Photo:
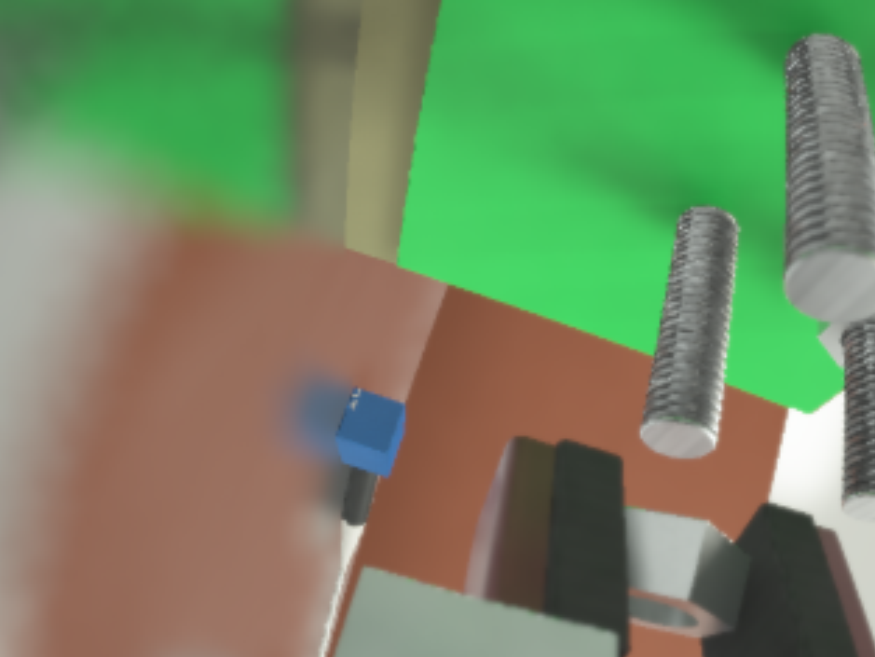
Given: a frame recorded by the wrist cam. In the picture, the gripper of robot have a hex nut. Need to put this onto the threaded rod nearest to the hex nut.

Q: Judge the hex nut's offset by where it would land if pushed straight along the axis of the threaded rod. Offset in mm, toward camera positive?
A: 4 mm

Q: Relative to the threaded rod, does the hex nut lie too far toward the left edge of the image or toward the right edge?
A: It lies too far toward the right edge.

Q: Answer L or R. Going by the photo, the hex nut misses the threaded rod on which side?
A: R

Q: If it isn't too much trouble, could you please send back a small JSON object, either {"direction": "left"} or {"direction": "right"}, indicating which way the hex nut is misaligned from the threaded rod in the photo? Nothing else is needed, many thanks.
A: {"direction": "right"}

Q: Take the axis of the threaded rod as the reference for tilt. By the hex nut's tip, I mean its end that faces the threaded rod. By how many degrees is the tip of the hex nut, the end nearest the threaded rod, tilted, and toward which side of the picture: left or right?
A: 5° to the right

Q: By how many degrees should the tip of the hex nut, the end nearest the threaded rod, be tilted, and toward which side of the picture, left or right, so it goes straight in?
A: 5° to the left
